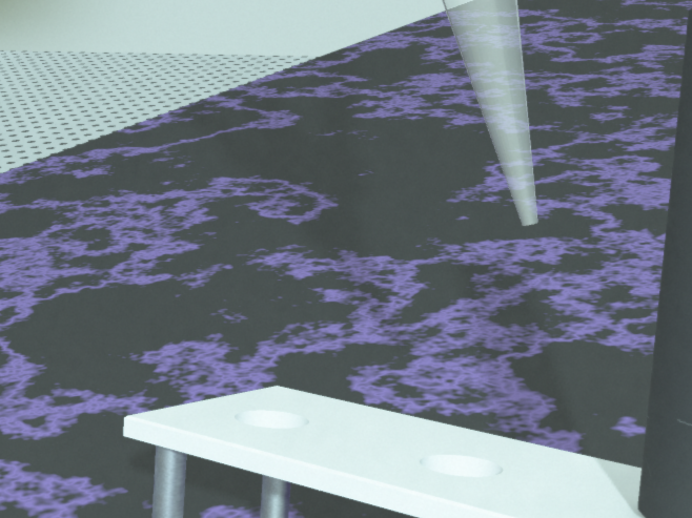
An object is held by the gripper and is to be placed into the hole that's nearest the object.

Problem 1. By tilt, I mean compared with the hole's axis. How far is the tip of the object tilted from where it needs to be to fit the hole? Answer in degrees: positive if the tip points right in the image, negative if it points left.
+17°
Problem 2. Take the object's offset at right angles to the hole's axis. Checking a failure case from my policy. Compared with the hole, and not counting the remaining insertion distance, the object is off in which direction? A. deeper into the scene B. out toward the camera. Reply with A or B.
B
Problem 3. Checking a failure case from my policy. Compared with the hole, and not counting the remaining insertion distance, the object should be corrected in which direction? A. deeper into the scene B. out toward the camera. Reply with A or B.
A
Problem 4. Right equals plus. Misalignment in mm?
6.7 mm
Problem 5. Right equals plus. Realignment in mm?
-6.7 mm
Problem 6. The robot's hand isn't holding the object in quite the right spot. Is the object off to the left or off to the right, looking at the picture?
It's off to the right.
